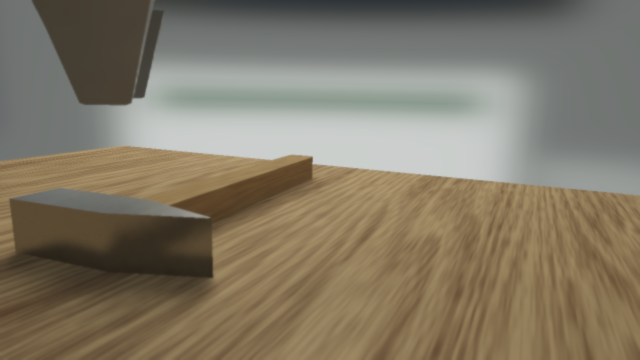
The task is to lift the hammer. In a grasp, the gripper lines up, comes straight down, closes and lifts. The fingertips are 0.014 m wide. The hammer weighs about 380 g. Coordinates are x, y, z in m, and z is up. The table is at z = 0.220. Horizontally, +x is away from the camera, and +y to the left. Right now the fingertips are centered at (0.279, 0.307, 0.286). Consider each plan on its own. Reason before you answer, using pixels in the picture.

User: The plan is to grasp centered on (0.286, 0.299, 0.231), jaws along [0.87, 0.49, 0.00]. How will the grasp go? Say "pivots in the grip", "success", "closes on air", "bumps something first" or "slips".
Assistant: Open fingertips: (139, 205) and (173, 258)
Their height above the table: 0.011 m
Way in: clear.
The fingers overlap it by 0.013 m from their tips.
They meet a corner or a slope.
That's too steep for friction to hold.
Answer: slips

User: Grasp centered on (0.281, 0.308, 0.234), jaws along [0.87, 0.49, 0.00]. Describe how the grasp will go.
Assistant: Open fingertips: (117, 201) and (142, 254)
Their height above the table: 0.014 m
Way in: clear.
The fingers overlap it by 0.010 m from their tips.
They meet a corner or a slope.
That's too steep for friction to hold.
Answer: It slips out of the fingers as they lift.

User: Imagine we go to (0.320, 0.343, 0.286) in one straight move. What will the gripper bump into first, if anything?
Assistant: Path of the gripper's tip: (119, 101) to (84, 97)
Height above the table: 0.066 m to 0.066 m
Nothing is in the way.
Answer: Nothing
